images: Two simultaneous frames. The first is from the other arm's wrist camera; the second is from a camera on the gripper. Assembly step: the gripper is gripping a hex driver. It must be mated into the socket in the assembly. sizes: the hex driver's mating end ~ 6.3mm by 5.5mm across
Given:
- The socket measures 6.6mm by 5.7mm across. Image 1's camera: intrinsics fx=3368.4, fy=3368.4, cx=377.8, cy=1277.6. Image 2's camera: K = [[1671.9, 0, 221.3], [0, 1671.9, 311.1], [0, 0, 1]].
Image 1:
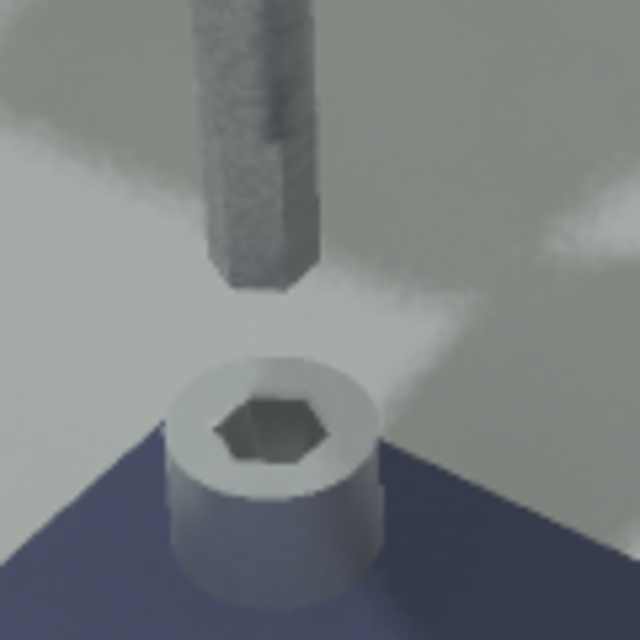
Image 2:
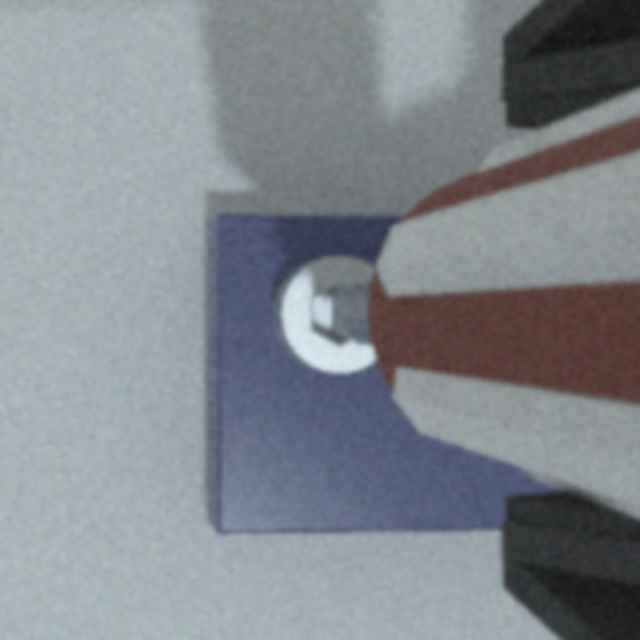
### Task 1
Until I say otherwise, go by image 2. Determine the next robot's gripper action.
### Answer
It's lined up and straight, so slide it straight in.
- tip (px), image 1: (264, 263)
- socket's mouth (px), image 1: (271, 426)
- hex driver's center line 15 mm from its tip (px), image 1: (252, 25)
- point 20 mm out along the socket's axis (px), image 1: (258, 130)
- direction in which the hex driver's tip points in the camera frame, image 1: [0.01, 0.58, 0.81]
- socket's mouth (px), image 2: (340, 314)
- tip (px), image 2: (357, 313)
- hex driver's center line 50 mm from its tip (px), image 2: (473, 312)
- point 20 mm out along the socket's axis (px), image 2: (372, 312)
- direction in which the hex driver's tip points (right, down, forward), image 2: [-0.09, 0.00, 1.00]
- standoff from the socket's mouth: 11.4 mm
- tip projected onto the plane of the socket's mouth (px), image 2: (340, 314)
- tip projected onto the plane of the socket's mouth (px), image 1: (271, 426)
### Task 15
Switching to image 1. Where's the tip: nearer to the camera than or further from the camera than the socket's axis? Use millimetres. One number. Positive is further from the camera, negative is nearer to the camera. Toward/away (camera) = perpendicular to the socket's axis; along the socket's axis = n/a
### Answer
0.0
